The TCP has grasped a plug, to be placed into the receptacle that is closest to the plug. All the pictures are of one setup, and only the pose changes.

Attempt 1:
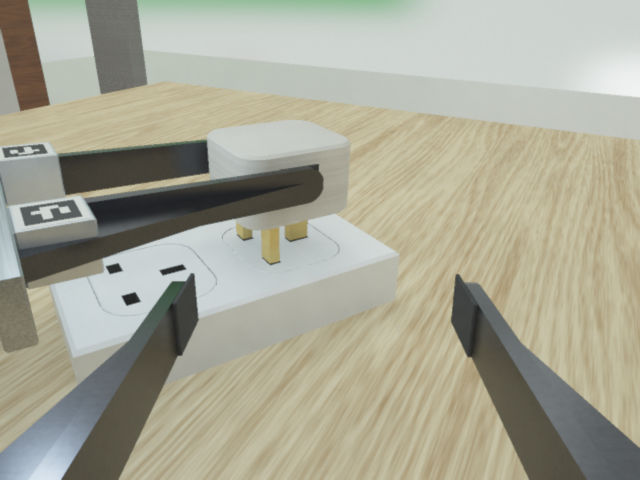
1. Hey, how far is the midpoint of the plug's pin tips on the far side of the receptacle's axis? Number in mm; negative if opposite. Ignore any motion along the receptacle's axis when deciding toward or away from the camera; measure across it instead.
-0.1
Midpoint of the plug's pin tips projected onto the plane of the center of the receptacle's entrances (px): [279, 242]
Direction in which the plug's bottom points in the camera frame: [-0.03, 0.89, 0.45]

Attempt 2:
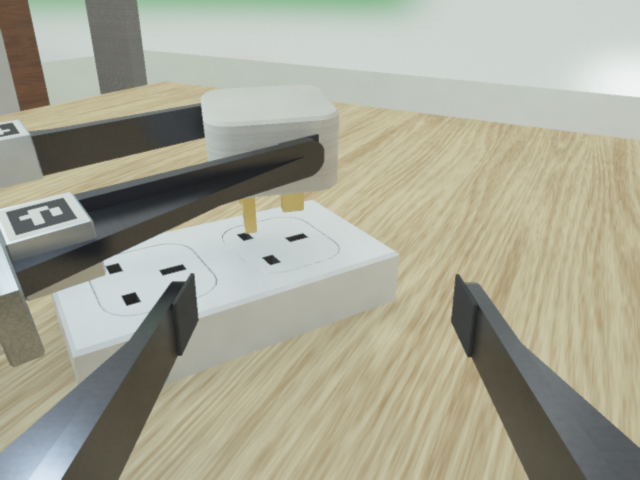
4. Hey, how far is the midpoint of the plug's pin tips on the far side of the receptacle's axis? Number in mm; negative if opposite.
-0.7
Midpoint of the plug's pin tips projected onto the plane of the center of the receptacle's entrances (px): [273, 242]
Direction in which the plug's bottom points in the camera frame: [-0.01, 0.85, 0.53]

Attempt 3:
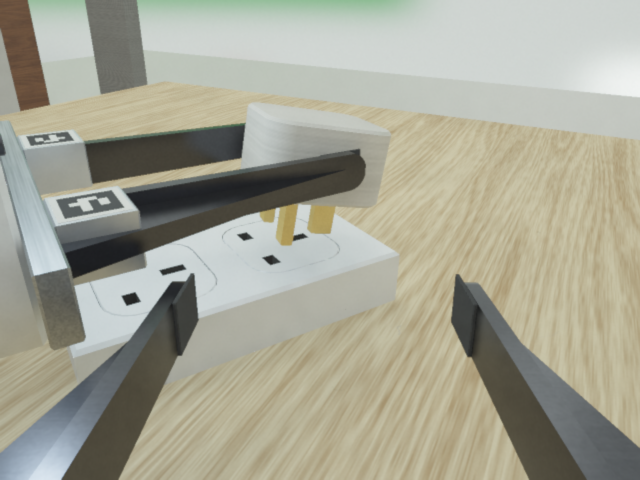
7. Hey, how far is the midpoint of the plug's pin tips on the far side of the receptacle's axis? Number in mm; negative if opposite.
-9.4
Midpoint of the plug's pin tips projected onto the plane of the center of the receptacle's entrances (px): [299, 253]
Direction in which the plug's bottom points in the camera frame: [-0.17, 0.93, 0.34]

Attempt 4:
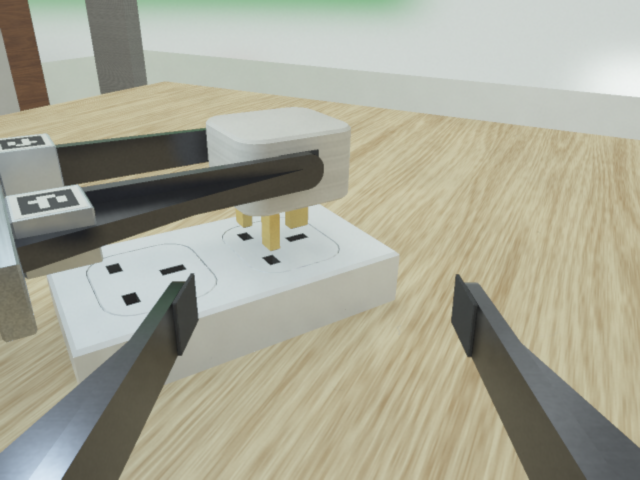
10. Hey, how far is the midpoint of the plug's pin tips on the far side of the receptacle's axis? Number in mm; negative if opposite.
0.0
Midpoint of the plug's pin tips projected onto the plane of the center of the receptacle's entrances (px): [279, 241]
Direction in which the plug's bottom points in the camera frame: [-0.02, 0.89, 0.45]

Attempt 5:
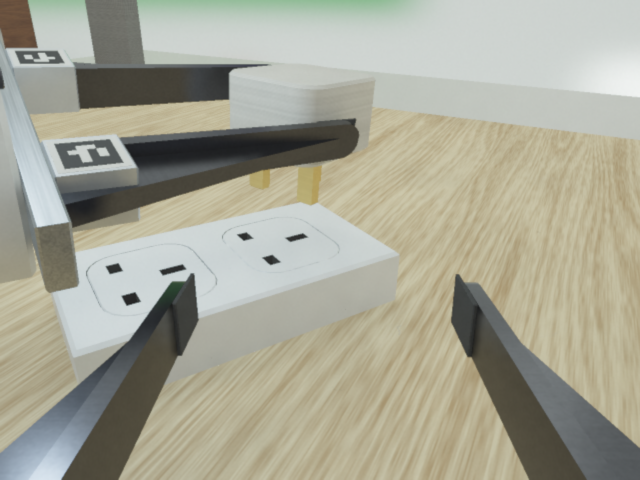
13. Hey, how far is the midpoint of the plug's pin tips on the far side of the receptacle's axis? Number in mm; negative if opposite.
3.6
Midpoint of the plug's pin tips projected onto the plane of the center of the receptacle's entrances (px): [298, 237]
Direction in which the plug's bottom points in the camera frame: [-0.07, 0.90, 0.43]

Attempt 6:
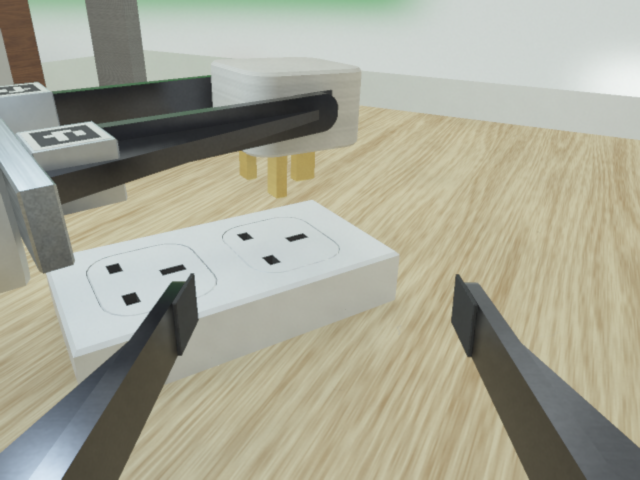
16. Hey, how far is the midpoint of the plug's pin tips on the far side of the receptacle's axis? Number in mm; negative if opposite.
1.3
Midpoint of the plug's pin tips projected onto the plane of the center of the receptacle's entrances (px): [285, 240]
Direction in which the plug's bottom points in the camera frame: [-0.03, 0.90, 0.43]
